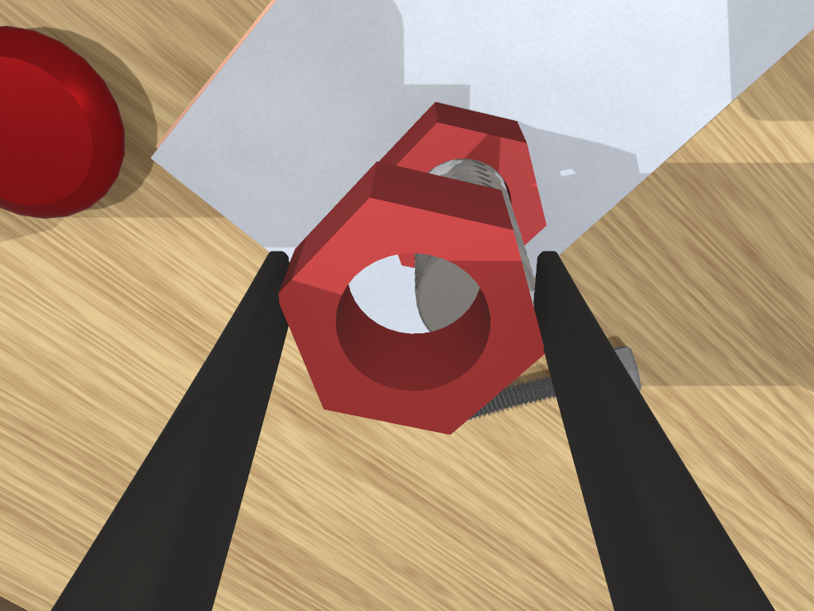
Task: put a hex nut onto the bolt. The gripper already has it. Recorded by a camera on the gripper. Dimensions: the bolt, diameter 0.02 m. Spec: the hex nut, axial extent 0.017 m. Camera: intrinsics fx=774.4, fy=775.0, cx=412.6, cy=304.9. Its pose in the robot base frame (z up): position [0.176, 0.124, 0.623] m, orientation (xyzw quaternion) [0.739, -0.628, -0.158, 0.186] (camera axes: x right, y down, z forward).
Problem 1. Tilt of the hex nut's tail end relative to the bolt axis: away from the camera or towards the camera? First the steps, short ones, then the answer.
Leading end at (414, 274)
10 mm back along its center line: (413, 302)
If it were straight, that would be at (414, 304)
The difference has a component of 2.7 px towards the camera
At about 6.22 px/mm, that's 2.7 / 6.22 = 0.4 mm
Its tail end leans asin(0.4 / 10) = 2° that way, so its leading end points away from the camera
Answer: Towards

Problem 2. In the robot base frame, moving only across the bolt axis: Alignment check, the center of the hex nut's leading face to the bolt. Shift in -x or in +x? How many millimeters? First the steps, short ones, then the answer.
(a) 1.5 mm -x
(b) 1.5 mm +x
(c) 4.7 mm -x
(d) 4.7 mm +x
Move right ≈ 9.3 mm, along [0.25, -0.97, 0.00]
Move away from the camera ≈ 7.2 mm, along [-0.97, -0.25, 0.00]
x: 9.3 × 0.25 + 7.2 × -0.97 = -4.7 mm
Answer: c

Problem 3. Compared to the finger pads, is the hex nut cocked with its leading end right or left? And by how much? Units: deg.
1 degree right

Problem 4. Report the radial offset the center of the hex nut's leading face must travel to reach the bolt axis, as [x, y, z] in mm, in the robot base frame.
[-4.6, -10.9, 0.0]

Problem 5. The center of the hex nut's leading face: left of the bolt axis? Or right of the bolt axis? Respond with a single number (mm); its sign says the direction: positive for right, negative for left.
-9.3

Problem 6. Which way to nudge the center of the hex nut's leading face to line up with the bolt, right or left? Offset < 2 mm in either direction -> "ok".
Right

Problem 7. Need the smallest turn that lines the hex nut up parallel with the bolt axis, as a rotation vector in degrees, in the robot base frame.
[1, -2, 0]

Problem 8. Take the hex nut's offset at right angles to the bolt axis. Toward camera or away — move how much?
7.2 mm away from the camera.

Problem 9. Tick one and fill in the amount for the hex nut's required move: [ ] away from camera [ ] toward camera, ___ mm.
Away from camera, 7.2 mm
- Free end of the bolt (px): (476, 300)
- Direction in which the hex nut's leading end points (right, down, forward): [0.01, -0.44, 0.90]
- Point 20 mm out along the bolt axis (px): (486, 368)
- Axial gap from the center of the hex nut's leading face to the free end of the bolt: 3.3 mm
